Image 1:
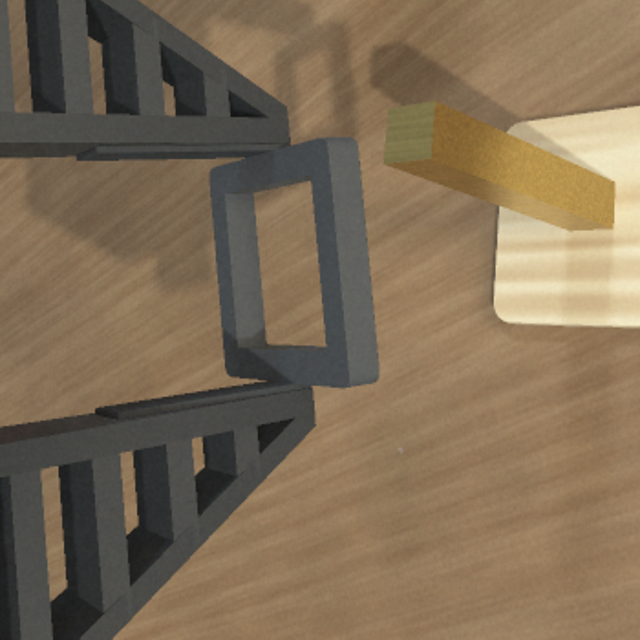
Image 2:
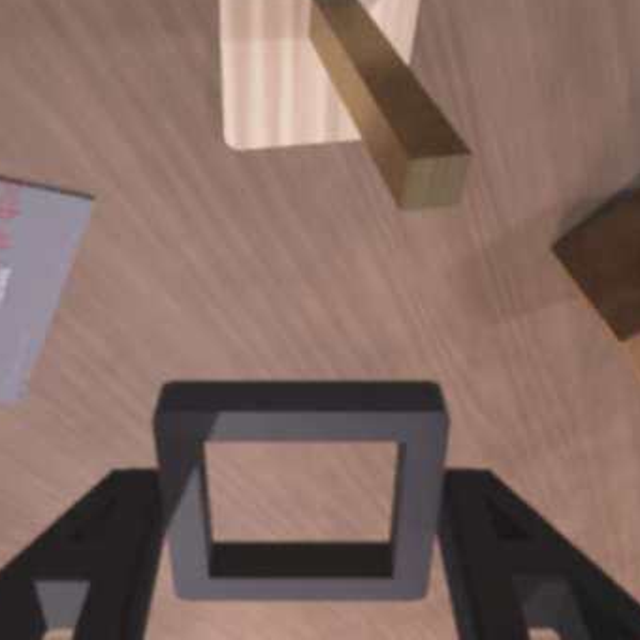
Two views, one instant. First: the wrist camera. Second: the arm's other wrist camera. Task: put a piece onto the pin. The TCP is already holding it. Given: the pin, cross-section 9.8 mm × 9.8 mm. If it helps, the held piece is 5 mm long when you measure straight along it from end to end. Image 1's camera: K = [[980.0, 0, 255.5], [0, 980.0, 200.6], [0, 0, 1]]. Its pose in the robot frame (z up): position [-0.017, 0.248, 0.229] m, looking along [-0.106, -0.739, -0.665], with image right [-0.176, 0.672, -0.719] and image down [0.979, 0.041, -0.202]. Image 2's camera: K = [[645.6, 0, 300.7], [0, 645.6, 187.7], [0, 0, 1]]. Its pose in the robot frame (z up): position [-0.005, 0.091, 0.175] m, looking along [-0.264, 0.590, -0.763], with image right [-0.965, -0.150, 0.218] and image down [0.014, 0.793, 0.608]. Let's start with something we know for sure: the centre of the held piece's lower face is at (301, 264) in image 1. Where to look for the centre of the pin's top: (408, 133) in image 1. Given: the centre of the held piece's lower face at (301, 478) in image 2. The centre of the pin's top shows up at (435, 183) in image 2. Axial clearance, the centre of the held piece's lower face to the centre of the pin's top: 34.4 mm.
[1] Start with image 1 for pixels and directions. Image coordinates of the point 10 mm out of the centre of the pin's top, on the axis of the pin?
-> (370, 117)
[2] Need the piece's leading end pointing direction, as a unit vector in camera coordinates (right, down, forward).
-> [0.85, -0.04, 0.52]
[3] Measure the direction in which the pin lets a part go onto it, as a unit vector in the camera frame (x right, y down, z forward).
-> [0.72, 0.20, 0.67]
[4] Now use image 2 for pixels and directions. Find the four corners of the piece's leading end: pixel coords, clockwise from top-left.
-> (159, 378), (442, 378), (420, 562), (182, 562)
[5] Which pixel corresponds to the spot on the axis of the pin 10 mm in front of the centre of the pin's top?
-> (463, 227)
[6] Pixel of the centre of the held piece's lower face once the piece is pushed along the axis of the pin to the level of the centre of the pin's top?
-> (251, 263)
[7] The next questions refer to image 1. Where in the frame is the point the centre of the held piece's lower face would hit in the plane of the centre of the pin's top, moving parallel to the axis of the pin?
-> (457, 300)
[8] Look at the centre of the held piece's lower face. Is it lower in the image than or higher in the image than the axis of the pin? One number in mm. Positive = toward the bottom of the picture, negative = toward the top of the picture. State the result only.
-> 22.8
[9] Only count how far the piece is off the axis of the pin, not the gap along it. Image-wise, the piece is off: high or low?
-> Low
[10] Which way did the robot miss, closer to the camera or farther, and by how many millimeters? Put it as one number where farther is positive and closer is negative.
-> -19.8 mm
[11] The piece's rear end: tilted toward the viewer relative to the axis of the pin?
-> no
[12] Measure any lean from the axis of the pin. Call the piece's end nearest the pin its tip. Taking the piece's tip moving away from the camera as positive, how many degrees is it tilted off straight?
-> -8.2°
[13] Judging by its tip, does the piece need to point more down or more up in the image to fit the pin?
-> down
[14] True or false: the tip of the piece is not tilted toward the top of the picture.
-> False
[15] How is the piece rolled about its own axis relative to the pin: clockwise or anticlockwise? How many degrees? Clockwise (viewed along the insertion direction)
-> anticlockwise, 1.3°
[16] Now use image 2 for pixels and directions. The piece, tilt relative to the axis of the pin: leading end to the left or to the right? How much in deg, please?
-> right, 7.4°
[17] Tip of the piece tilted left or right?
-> Right
